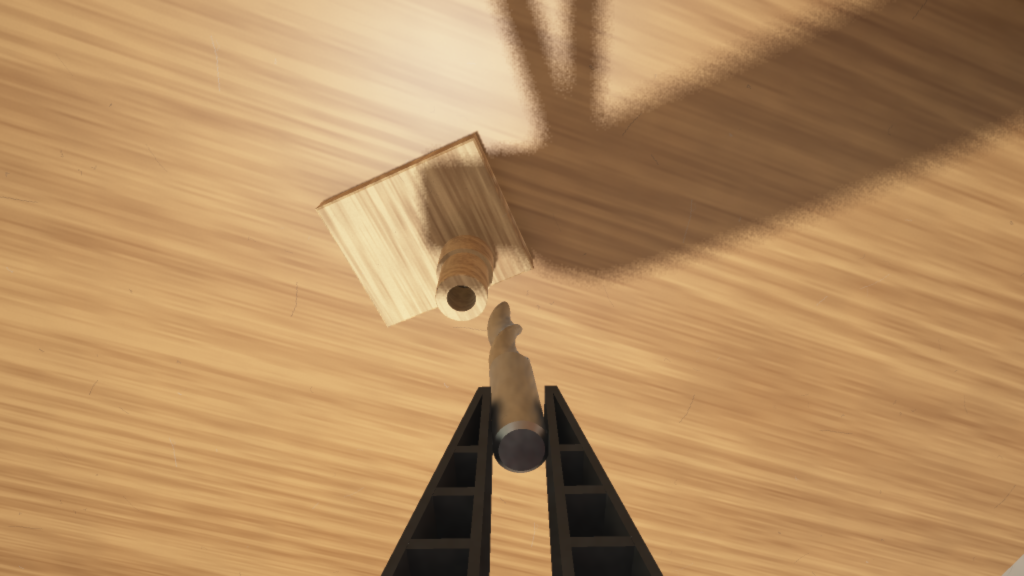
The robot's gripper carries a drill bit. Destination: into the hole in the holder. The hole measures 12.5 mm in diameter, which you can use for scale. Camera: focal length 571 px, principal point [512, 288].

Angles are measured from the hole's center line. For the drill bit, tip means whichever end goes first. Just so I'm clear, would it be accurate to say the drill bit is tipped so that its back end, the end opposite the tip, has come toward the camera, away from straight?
Yes

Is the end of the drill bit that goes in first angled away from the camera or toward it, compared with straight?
away
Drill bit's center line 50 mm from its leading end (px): [510, 368]
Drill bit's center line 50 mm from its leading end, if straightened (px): [503, 401]

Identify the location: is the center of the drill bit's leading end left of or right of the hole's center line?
Right

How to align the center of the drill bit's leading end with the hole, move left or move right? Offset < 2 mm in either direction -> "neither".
Left
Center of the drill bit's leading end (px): [502, 316]
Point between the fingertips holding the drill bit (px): [518, 411]
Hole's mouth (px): [461, 298]
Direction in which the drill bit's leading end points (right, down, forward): [-0.06, -0.24, 0.97]

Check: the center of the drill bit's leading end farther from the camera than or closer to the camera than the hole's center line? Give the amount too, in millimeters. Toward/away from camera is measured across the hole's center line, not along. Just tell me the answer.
Closer, 12.0 mm
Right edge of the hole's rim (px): [476, 299]
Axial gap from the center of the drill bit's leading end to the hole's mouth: 35.9 mm

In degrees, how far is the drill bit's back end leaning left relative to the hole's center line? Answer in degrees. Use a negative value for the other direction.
-1

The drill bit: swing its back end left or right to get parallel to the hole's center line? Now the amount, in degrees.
Left, 1°
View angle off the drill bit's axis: 17°
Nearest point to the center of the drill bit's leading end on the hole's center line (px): [455, 342]
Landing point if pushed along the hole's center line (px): [502, 275]
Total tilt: 12°
